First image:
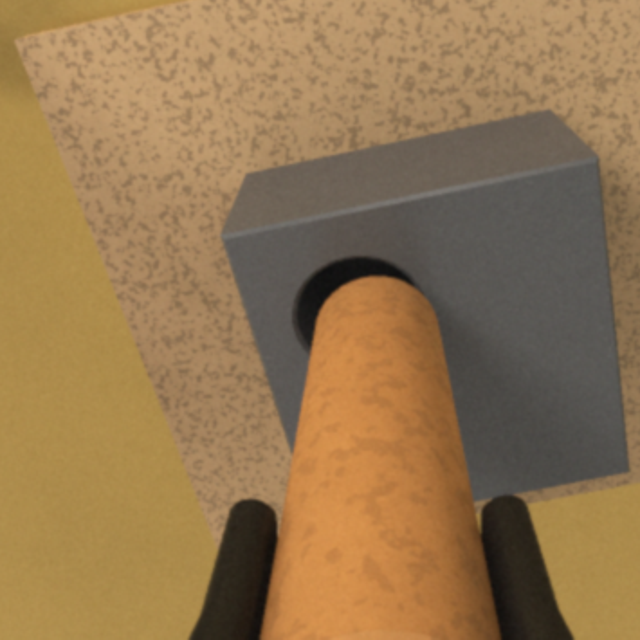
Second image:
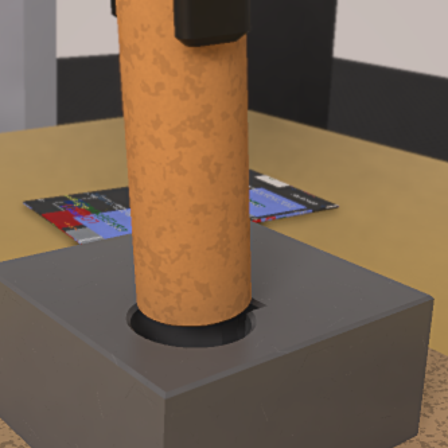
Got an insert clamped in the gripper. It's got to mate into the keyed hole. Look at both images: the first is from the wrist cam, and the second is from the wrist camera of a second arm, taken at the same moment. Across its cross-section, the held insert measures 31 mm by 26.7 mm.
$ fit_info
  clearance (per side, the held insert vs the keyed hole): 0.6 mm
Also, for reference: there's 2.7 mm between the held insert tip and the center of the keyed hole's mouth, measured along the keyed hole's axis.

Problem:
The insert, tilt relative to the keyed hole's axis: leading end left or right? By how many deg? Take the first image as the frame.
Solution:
1 deg right

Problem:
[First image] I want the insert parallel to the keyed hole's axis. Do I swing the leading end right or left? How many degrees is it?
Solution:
1 deg left

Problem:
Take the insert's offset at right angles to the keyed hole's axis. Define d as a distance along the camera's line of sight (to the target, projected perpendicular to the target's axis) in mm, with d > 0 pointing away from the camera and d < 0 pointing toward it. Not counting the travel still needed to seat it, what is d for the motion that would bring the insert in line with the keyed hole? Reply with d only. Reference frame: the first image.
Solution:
-3

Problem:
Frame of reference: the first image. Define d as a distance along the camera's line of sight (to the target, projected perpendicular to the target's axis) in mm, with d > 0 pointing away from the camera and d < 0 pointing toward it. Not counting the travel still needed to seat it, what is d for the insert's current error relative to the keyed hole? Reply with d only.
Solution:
3

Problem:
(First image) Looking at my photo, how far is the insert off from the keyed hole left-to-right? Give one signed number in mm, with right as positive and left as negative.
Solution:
+4 mm

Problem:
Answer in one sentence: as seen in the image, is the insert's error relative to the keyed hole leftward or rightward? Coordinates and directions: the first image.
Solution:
Its error is rightward.

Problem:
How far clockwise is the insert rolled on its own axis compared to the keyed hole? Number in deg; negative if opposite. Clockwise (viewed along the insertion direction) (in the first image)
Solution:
-13

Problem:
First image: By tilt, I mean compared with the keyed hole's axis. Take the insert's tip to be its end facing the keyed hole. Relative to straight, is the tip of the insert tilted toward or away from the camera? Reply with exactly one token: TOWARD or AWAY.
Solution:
AWAY

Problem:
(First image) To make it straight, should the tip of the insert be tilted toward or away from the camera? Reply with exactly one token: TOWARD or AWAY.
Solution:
TOWARD
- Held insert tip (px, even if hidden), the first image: (377, 332)
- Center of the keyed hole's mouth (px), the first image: (360, 317)
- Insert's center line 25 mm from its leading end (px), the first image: (377, 393)
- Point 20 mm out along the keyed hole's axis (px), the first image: (361, 370)
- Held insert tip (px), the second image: (194, 299)
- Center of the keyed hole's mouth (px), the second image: (191, 317)
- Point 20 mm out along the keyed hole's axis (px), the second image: (194, 235)
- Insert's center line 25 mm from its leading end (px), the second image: (189, 199)
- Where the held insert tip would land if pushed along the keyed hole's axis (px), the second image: (193, 309)
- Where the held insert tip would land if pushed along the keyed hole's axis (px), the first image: (376, 326)

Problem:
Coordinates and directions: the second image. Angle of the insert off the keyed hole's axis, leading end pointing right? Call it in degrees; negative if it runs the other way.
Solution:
5

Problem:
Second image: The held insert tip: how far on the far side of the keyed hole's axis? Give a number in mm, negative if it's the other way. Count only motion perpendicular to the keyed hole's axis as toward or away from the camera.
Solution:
4
